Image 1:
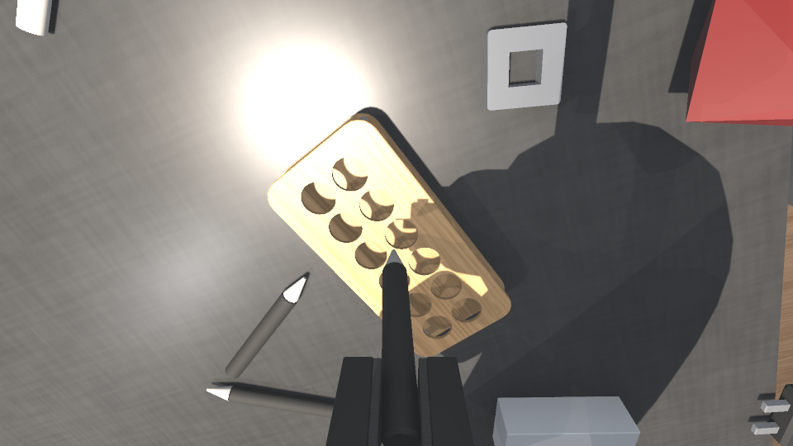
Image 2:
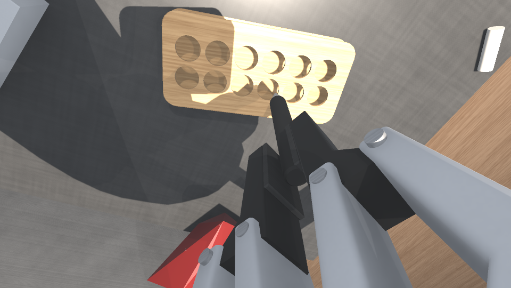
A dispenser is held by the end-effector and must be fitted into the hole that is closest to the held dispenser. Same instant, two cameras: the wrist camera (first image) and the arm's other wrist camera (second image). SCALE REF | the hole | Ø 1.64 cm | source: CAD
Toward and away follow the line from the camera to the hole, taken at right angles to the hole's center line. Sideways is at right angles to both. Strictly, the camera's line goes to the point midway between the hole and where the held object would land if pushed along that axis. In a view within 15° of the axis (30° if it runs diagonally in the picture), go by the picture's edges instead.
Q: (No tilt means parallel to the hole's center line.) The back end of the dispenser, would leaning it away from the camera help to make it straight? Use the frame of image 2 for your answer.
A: Yes
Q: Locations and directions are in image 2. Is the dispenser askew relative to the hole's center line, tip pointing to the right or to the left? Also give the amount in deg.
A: 3° right
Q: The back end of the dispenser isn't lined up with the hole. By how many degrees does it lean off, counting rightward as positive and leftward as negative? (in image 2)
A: -3°
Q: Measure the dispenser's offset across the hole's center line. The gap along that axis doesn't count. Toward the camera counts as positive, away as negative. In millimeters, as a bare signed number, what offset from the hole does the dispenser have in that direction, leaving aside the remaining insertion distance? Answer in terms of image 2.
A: 1.2
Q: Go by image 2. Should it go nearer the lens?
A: No
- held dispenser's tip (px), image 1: [393, 251]
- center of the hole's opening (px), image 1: [401, 234]
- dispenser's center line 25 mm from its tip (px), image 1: [395, 285]
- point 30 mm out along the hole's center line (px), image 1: [401, 267]
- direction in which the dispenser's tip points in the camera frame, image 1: [-0.04, -0.49, 0.87]
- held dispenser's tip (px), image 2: [275, 94]
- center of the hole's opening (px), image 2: [268, 89]
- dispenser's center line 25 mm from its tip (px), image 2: [279, 109]
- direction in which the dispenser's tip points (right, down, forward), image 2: [-0.03, -0.53, 0.85]
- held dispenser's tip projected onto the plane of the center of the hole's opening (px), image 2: [271, 86]
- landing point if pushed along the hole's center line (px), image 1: [394, 234]
